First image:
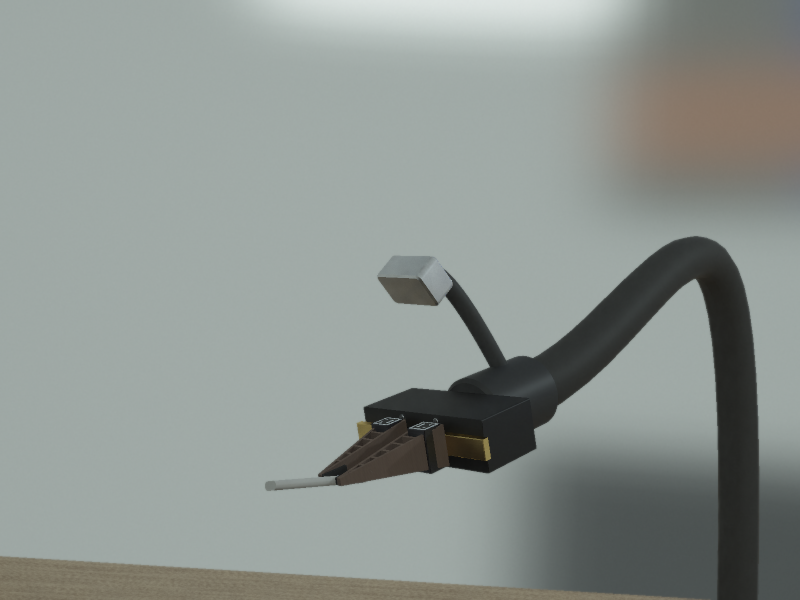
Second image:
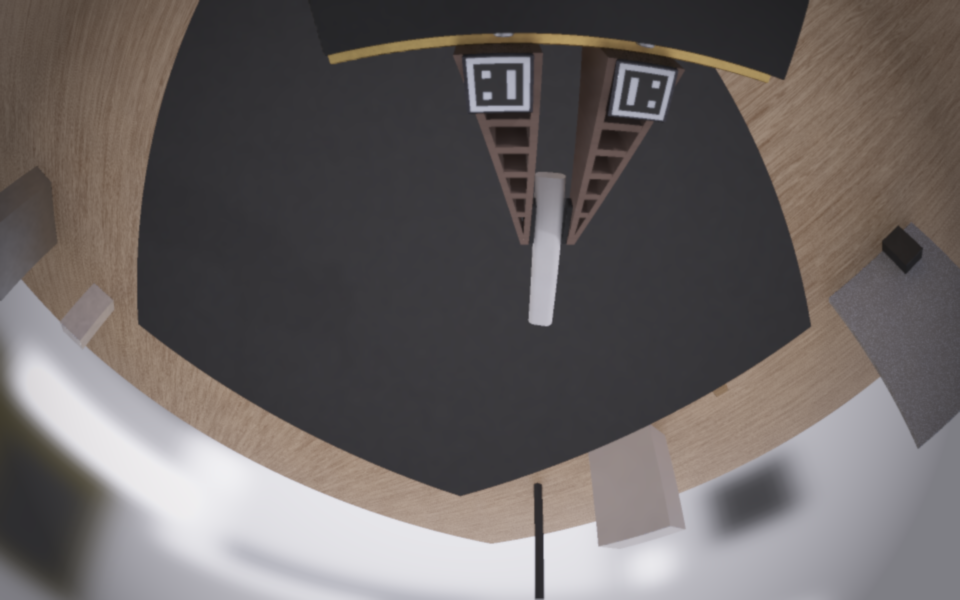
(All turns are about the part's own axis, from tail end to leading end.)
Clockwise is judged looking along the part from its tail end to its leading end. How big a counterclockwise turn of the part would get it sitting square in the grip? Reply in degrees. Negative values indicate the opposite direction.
+12

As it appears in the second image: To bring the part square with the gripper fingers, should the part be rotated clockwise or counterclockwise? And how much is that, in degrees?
counterclockwise, 12°
